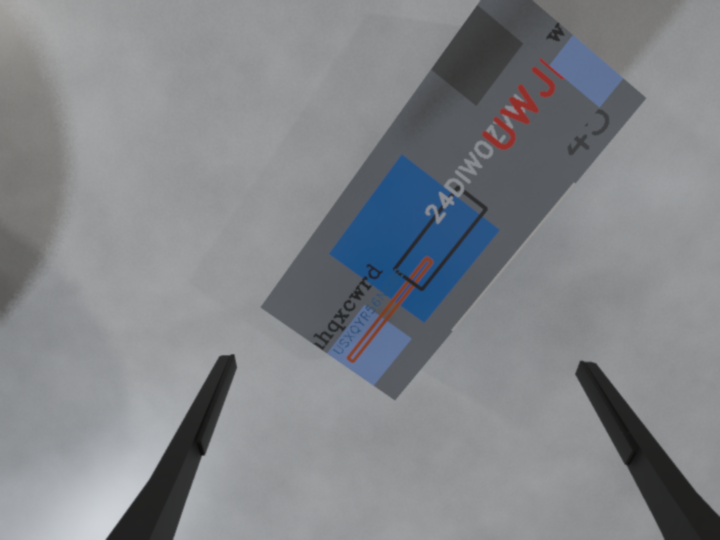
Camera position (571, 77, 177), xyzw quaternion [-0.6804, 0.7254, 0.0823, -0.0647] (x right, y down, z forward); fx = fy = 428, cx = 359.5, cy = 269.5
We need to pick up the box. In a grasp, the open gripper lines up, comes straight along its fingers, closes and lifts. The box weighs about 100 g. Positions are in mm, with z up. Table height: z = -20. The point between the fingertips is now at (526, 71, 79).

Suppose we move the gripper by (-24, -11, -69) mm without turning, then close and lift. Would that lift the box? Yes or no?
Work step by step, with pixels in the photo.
Open fingertips: (319, 344) and (522, 348)
Their height above the table: 30 mm
Way in: clear.
The fingers overlap it by 20 mm from their tips.
They meet a corner or a slope.
That's too steep for friction to hold.
Answer: No

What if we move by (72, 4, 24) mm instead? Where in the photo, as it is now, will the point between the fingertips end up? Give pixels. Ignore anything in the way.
(374, 7)

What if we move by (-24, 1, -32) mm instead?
(396, 391)

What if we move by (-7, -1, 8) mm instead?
(412, 405)

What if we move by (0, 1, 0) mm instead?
(399, 364)
